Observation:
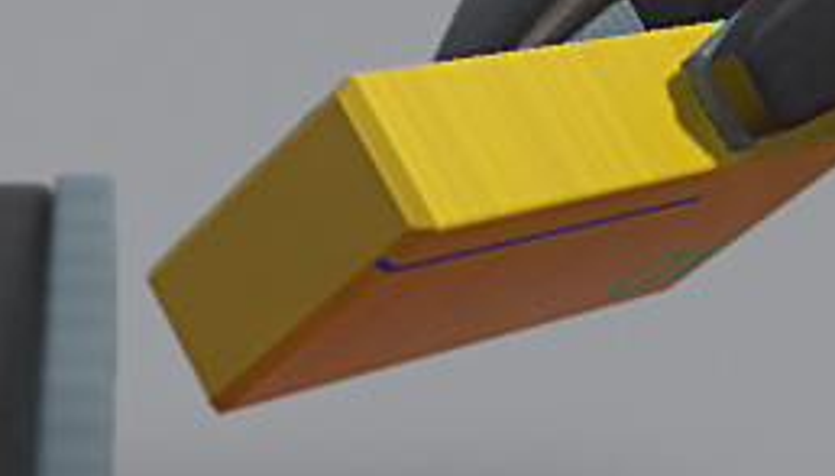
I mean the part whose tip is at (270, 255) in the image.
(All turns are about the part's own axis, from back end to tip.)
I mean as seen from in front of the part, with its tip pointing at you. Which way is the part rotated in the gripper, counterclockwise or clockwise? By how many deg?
counterclockwise, 15°

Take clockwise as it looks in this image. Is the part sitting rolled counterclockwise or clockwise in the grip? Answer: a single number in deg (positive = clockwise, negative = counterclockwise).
-15

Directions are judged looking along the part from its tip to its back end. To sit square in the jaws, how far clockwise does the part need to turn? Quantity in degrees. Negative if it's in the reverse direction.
15
